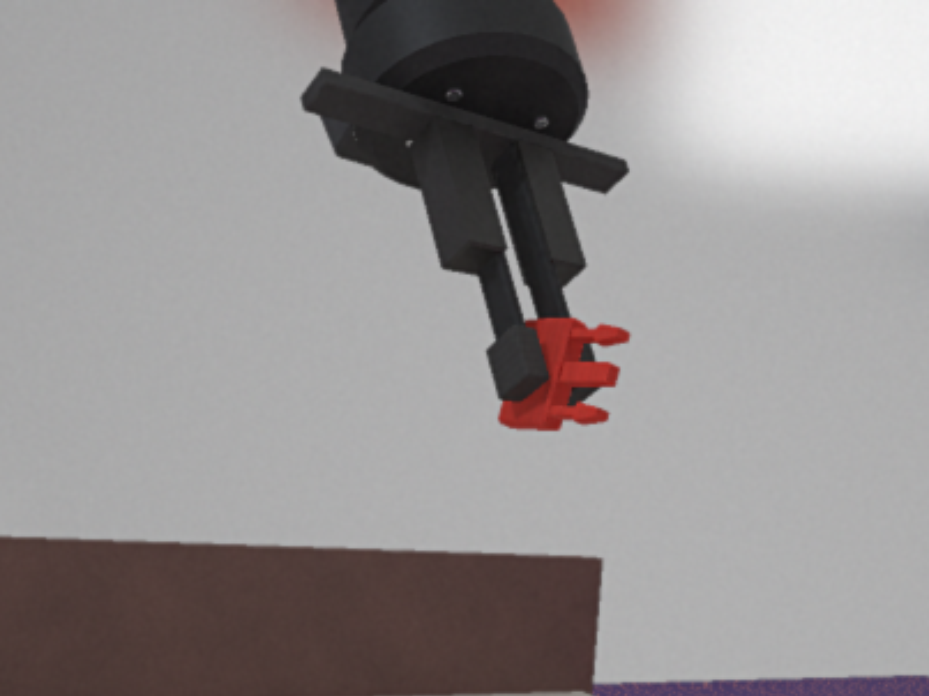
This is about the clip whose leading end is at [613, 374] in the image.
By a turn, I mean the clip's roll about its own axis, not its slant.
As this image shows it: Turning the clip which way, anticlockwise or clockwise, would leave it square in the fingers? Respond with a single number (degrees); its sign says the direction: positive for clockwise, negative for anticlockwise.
-14
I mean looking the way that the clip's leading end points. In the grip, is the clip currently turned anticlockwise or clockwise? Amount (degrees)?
14° anticlockwise
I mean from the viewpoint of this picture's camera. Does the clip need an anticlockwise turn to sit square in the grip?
yes
